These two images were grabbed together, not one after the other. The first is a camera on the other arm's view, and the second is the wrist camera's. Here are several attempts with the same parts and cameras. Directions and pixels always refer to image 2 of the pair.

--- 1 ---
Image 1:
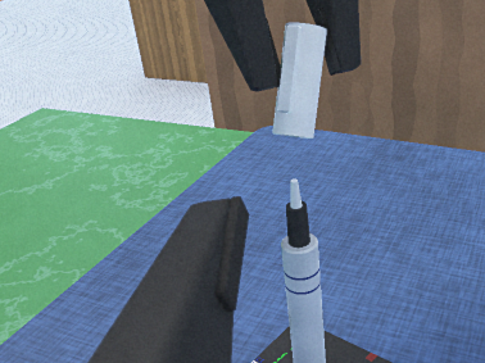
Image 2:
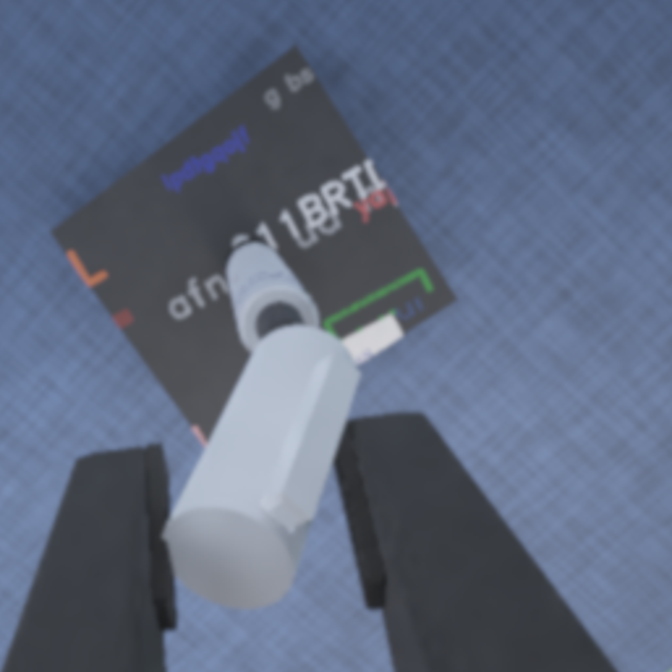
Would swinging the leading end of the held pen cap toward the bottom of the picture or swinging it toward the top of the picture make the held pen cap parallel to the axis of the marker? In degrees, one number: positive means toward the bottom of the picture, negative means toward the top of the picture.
20
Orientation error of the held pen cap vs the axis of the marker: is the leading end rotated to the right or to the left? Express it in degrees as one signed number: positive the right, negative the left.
17
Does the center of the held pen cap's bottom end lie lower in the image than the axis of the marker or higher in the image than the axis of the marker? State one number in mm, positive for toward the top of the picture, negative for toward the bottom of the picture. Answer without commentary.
2
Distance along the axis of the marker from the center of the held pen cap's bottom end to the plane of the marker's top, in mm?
14 mm

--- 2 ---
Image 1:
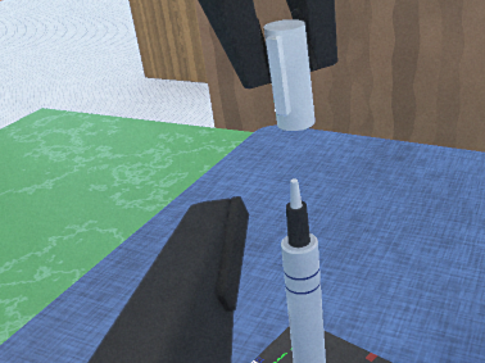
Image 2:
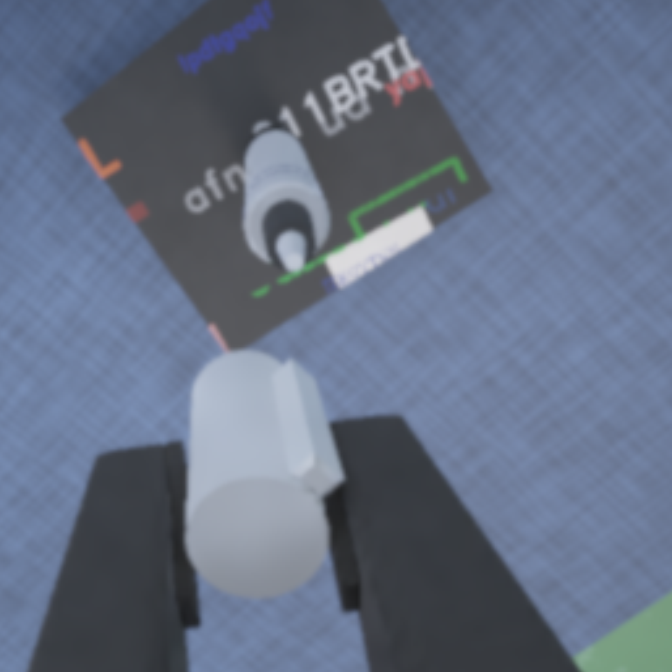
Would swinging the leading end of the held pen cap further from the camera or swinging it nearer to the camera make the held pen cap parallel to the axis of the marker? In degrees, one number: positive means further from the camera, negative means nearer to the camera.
1
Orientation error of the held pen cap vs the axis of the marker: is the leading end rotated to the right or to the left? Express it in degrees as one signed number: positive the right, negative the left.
-2
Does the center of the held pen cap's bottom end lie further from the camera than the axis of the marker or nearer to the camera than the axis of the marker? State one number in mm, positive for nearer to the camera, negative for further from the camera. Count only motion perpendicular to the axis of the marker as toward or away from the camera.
-11
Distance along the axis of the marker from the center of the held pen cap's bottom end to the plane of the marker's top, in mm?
11 mm

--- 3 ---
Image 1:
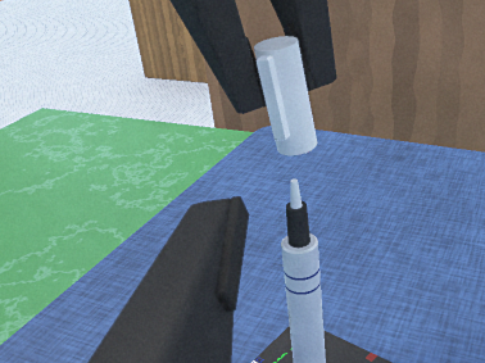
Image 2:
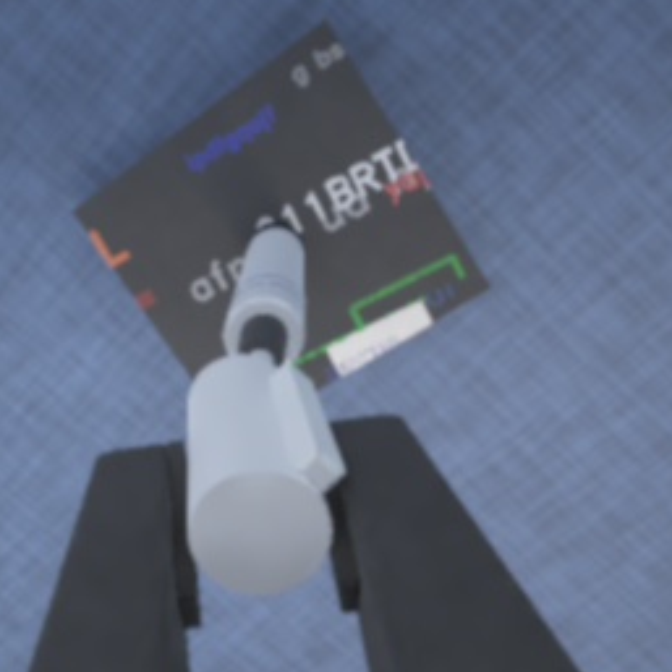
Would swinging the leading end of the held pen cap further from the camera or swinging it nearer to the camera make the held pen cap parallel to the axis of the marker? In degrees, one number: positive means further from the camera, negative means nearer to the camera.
1
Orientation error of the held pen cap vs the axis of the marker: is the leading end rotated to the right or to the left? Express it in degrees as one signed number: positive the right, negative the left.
-7
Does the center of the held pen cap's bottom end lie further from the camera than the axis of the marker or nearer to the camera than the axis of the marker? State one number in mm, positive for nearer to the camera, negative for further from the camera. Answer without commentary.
1
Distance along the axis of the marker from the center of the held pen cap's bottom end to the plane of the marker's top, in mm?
11 mm
